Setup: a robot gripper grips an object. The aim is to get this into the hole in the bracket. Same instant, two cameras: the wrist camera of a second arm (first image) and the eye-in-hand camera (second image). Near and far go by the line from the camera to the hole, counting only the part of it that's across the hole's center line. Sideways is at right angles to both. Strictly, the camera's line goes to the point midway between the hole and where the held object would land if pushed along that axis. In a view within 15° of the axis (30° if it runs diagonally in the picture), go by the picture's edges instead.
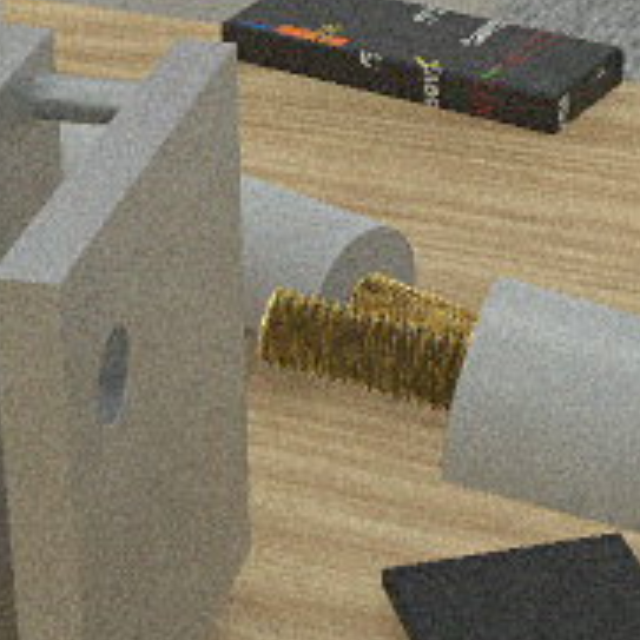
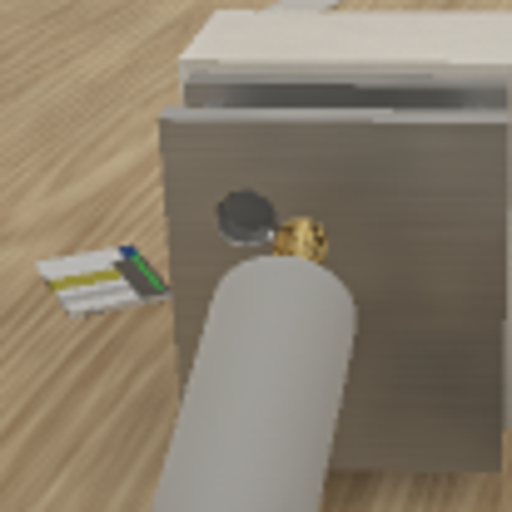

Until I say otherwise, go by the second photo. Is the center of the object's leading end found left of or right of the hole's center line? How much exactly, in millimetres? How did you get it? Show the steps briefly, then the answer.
Tip at [303, 239], hole at [246, 218]
Gap along the axis ≈ 12.2 mm
Pushed straight in, it lands at [312, 210]
Its miss has a component of 59.1 px right
Scale that way ≈ 6.24 px/mm
Offset = 59.1 / 6.24 = 9.5 mm
Final answer: 9.5 mm right
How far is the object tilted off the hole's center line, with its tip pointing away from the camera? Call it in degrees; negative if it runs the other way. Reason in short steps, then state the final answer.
If it were straight, the object would be seen about 24° from end-on
It's seen about 33° from end-on
Its tail end leans 33 - 24 = 9° away from the camera, so its tip points towards the camera
Final answer: -9
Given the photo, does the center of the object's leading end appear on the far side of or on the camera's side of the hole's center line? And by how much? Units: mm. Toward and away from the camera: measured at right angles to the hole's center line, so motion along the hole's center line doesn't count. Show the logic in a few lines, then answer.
The second photo: tip at [303, 239], hole at [246, 218]
The first photo: tip at [267, 323], hole at [114, 376]
Let g be the gap along the axis, d the offset away from the second photo's camera, and s the offset to the right in the second photo
s ≈ 9.5 mm
In the second photo it looks -0.6 mm out along the axis: 0.4 g + 0.91 d - 0.05 s = -0.6
In the first photo it looks 14.2 mm out along the axis: 0.95 g + 0.05 d + 0.3 s = 14.2
Solving: g = 12.2 mm, d = -5.5 mm
Final answer: 5.5 mm to the camera's side
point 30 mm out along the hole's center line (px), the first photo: [420, 415]
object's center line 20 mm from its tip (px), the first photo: [465, 377]
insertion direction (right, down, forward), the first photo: [-0.94, -0.14, 0.31]
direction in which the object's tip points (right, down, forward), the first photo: [-0.93, -0.28, 0.22]
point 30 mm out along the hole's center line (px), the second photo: [212, 295]
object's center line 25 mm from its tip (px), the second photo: [279, 333]
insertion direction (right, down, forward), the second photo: [0.04, -0.39, 0.92]
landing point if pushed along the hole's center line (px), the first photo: [149, 310]
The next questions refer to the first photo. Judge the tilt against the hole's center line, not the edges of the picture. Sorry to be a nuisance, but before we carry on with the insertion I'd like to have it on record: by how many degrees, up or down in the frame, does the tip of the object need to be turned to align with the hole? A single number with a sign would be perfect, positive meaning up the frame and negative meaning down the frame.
-8°
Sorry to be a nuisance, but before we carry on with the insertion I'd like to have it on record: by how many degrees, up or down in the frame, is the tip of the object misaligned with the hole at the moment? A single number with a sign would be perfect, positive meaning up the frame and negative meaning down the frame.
+8°
